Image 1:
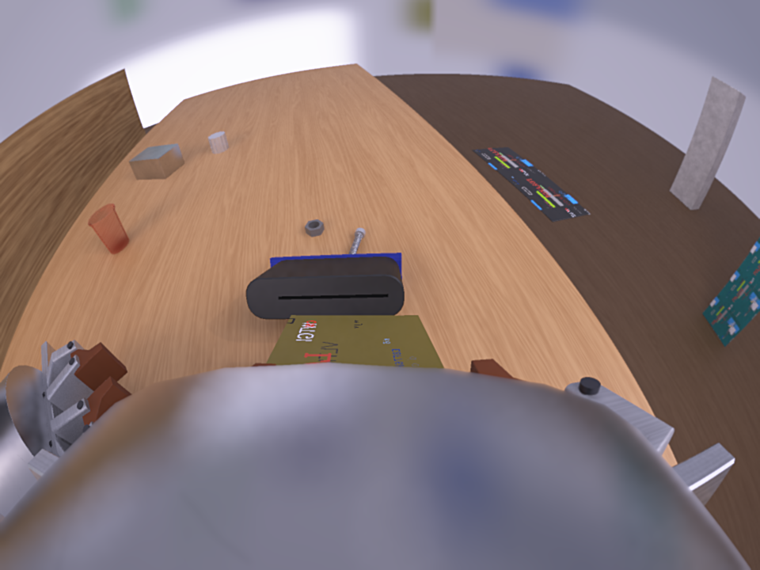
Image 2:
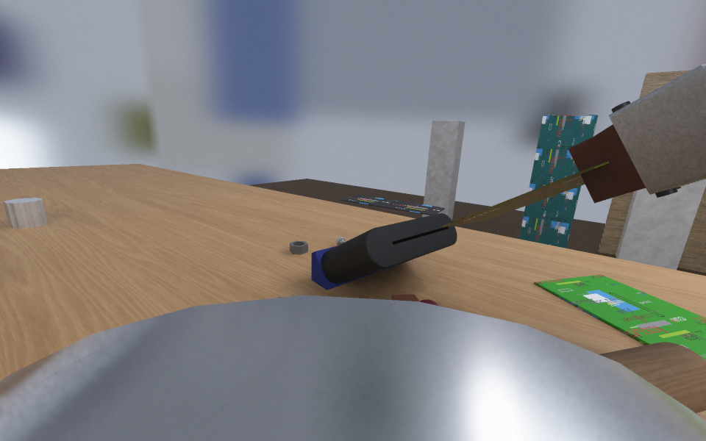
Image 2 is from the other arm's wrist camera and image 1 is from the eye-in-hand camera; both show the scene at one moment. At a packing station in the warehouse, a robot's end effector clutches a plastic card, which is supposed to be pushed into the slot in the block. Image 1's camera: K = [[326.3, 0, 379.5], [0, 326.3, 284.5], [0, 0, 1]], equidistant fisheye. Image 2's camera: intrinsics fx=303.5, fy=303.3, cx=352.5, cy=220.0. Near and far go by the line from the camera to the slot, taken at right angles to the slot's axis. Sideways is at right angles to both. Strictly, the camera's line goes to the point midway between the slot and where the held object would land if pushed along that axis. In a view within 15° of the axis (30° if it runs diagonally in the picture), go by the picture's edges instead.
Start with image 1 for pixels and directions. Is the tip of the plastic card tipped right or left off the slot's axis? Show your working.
Tip at (354, 316)
30 mm back along its center line: (353, 348)
If it were straight, that would be at (347, 348)
The difference has a component of 5.9 px right
At about 2.98 px/mm, that's 5.9 / 2.98 = 2.0 mm
Its tail end leans asin(2.0 / 30) = 4° that way, so its tip points left
Answer: Left
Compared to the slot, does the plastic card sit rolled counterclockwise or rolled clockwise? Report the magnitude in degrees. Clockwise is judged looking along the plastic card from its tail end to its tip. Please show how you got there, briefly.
Across its tip, its midline runs from (294, 316) to (414, 315)
Matched to the slot, that would run from (294, 318) to (415, 313)
So it's rolled about 3° clockwise
Answer: 3 degrees clockwise
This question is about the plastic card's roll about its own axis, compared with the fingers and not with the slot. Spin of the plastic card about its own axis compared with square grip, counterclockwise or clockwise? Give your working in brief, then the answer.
Across its tip, its midline runs from (294, 316) to (414, 315)
Square in the fingers, that would run from (294, 318) to (415, 313)
So it's rolled about 3° clockwise
Answer: Clockwise
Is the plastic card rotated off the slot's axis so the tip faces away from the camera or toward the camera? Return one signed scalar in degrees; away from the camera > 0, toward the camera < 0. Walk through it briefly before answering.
Tip at (354, 316)
30 mm back along its center line: (353, 348)
If it were straight, that would be at (347, 348)
The difference has a component of 2.5 px toward the camera
At about 2.64 px/mm, that's 2.5 / 2.64 = 0.9 mm
Its tail end leans asin(0.9 / 30) = 2° that way, so its tip points away from the camera
Answer: 2
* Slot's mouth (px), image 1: (331, 296)
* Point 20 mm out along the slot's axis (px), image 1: (324, 311)
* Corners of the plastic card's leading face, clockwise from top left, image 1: (294, 315), (414, 314), (414, 316), (294, 317)
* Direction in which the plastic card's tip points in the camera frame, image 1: [-0.07, -0.26, 0.96]
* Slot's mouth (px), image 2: (423, 234)
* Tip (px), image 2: (466, 222)
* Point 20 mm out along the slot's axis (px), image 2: (450, 223)
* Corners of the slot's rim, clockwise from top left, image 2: (392, 241), (447, 226), (448, 228), (393, 244)
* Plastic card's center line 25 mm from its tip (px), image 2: (509, 206)
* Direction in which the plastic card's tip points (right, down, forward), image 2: [-0.63, 0.34, 0.70]
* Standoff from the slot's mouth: 21.8 mm
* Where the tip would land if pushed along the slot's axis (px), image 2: (436, 233)
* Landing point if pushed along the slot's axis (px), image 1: (358, 300)
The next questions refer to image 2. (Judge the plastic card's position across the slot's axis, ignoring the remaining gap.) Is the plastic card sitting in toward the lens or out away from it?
out
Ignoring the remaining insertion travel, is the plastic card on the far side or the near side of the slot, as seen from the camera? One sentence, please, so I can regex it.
It is on the far side.
